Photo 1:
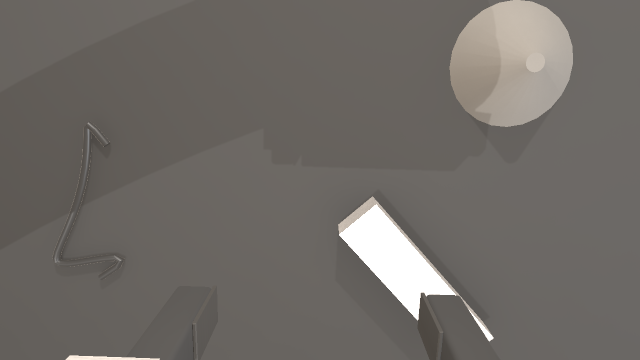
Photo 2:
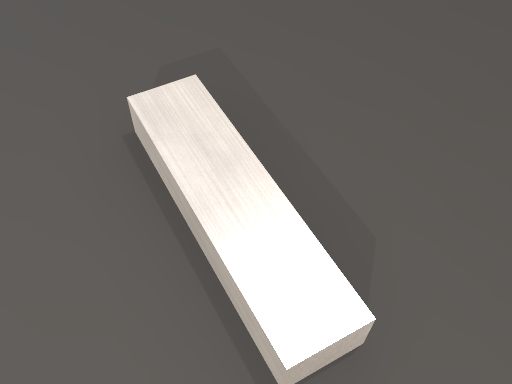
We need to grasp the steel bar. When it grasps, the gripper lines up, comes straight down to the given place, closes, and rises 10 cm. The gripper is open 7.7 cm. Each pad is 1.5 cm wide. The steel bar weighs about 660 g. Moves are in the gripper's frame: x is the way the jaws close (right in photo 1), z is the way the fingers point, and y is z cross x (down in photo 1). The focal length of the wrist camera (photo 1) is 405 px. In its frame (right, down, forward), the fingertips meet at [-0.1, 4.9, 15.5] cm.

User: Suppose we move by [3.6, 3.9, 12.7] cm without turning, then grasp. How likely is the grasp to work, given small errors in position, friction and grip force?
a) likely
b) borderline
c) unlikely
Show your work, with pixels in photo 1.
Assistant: Open fingertips: [316, 262] and [425, 265]
Their height above the table: 0.7 cm
Way in: a finger hits the steel bar at [430, 266].
Answer: c
